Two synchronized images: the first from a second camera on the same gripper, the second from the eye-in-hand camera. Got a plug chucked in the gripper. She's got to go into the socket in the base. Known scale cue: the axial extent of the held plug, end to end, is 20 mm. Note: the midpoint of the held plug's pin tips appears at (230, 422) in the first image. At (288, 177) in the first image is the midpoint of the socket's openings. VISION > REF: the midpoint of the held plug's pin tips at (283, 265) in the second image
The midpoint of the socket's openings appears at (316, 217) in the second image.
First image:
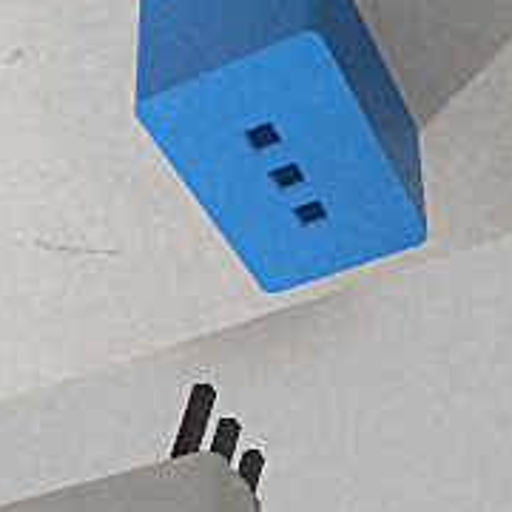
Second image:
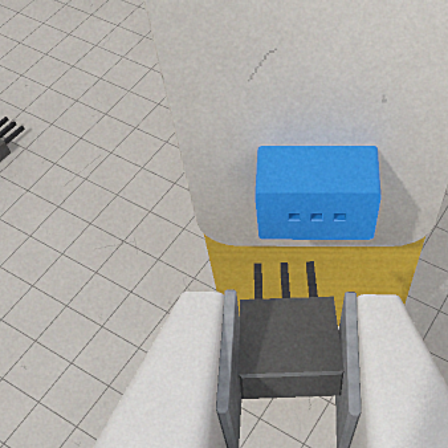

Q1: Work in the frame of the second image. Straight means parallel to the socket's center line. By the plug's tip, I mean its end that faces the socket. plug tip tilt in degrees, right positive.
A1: -3.9

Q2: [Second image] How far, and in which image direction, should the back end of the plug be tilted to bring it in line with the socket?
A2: 3.9° to the left

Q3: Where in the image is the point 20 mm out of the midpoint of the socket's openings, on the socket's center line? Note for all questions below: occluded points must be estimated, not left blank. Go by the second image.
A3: (317, 333)

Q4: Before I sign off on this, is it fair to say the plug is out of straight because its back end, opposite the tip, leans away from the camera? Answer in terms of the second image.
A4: No

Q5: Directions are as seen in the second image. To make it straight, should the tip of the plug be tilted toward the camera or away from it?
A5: The tip should be tilted 14.6° toward the camera.

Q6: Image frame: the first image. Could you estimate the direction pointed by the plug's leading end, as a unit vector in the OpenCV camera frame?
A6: [0.28, -0.87, 0.40]

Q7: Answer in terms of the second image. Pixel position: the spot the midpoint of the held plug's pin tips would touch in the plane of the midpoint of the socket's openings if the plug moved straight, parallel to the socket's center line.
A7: (285, 190)

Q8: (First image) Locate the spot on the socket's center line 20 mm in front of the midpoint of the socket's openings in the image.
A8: (297, 457)

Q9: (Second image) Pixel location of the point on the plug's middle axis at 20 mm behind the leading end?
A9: (291, 384)

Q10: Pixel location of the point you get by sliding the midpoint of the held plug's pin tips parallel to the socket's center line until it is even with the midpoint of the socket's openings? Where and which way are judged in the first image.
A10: (230, 258)

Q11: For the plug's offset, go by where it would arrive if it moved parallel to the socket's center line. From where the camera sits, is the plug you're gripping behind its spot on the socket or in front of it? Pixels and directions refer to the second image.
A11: In front

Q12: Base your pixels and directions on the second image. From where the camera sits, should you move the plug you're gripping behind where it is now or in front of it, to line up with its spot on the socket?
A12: Behind
